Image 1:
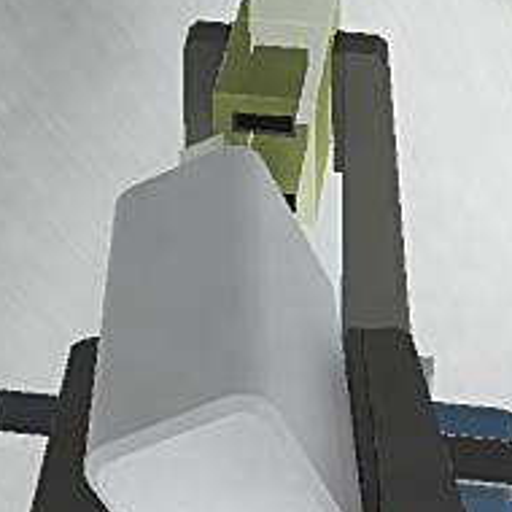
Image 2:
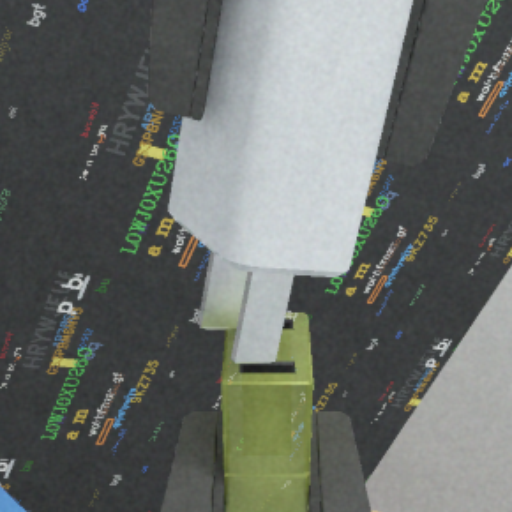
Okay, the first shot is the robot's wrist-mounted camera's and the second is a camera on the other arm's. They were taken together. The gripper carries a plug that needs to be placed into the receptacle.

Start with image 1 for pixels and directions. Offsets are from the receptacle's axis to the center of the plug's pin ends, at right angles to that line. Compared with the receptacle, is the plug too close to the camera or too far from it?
Too far
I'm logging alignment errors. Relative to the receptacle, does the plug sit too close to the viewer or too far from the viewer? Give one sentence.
It sits too far from the viewer.
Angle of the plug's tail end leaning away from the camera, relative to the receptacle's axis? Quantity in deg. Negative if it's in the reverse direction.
-12
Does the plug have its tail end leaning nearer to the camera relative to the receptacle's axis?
Yes
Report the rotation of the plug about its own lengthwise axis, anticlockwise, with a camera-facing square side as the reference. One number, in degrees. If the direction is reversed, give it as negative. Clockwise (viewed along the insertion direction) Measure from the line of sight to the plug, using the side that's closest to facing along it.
26
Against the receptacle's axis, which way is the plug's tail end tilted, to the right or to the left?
Right
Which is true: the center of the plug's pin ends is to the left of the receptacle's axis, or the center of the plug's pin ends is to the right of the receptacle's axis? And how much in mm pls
4.1 mm left
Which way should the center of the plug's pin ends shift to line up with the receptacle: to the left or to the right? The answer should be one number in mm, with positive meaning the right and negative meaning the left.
4.1
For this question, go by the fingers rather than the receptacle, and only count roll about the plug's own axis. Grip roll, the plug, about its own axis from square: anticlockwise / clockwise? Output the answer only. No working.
Anticlockwise
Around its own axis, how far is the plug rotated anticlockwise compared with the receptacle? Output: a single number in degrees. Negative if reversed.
25
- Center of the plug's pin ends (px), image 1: [226, 183]
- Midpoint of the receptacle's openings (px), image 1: [264, 163]
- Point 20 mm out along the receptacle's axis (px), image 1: [238, 272]
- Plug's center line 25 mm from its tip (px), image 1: [228, 297]
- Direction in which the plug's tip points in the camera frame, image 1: [-0.07, -0.55, 0.83]
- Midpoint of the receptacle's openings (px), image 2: [267, 344]
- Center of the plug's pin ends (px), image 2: [234, 344]
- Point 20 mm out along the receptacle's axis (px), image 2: [268, 220]
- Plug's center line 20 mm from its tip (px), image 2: [260, 212]
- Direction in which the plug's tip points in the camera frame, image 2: [-0.22, 0.91, 0.35]
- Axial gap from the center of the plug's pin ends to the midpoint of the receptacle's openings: 1.5 mm
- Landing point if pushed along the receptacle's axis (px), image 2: [235, 353]
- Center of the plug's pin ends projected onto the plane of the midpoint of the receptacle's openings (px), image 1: [228, 176]
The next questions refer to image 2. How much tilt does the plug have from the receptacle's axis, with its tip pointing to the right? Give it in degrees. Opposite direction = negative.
-11
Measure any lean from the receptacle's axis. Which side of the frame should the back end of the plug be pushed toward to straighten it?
Left
